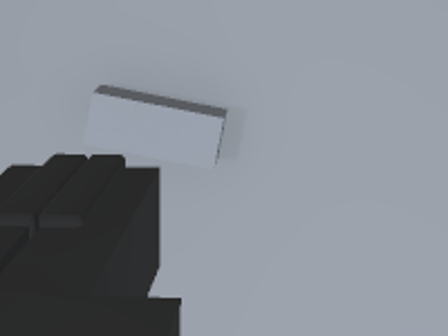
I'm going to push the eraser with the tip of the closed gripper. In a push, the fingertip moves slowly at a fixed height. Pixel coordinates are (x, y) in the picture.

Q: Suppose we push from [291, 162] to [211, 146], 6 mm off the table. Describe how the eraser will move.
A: It slides along with almost no turn.
